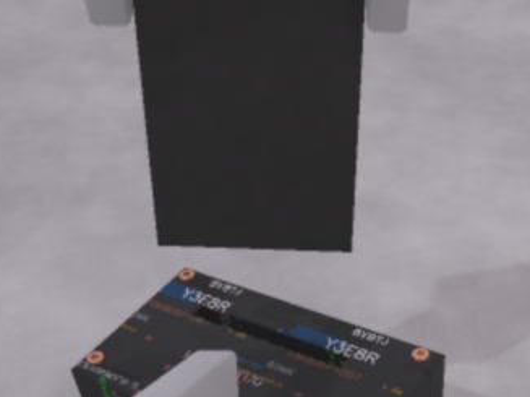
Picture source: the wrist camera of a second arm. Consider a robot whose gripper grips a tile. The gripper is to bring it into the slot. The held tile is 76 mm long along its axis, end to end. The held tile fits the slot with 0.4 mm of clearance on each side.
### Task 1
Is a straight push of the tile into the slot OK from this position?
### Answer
Not yet. Swing the tile's top 6° left and 7° towards the camera, pivoting on its leading end. Twist it 31° clockwise, as seen from its top. Shift the tile 1.4 mm away from the camera. Then push it straight in.
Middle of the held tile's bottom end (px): (256, 245)
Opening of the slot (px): (268, 334)
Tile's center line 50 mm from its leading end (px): (251, 54)
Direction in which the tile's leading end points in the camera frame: [-0.06, 0.80, 0.60]
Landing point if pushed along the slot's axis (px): (269, 336)
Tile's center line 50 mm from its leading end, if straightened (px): (229, 65)
